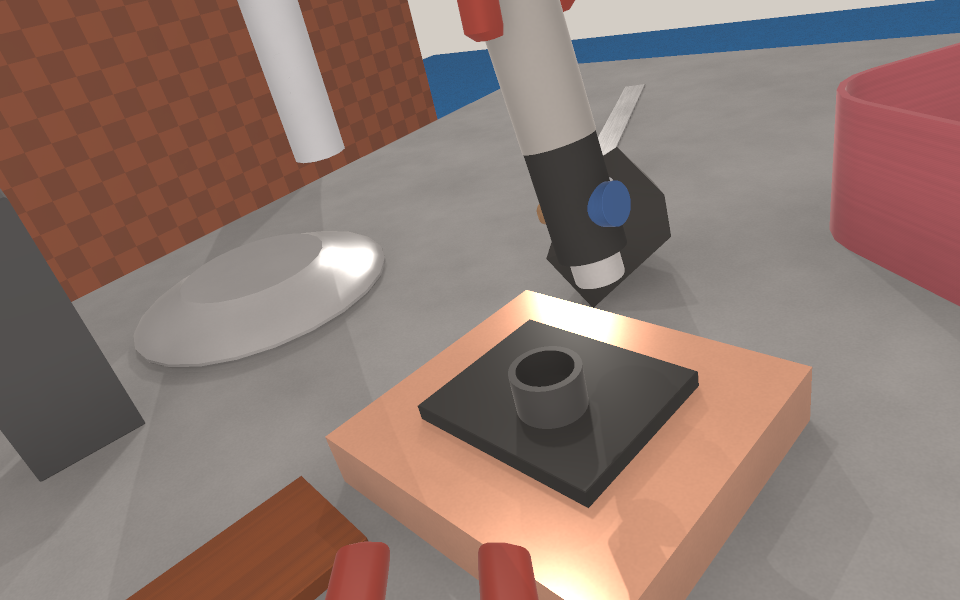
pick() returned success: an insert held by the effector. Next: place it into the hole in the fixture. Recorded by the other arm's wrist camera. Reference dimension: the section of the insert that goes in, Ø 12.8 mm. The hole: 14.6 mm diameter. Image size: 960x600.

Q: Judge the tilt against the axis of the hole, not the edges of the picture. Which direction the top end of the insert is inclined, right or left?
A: It is inclined to the left.
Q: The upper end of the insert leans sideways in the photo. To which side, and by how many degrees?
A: Left, 8°
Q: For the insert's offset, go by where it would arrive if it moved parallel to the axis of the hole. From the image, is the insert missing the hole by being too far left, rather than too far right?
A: No
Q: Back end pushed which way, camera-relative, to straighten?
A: Toward the camera.
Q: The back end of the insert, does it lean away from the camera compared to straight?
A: Yes
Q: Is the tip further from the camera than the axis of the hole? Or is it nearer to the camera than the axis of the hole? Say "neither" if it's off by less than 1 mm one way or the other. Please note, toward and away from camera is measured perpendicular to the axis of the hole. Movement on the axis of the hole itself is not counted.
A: Further
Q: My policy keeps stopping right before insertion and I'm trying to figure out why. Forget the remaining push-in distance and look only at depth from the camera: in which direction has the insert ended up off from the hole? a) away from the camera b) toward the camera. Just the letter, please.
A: a
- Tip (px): (600, 278)
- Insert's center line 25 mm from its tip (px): (572, 185)
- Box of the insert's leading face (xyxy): [577, 267, 624, 289]
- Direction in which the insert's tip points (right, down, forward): [0.34, 0.88, 0.34]
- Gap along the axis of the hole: 12.2 mm
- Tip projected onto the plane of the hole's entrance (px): (606, 318)
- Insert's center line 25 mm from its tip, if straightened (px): (587, 185)
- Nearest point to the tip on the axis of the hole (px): (536, 326)
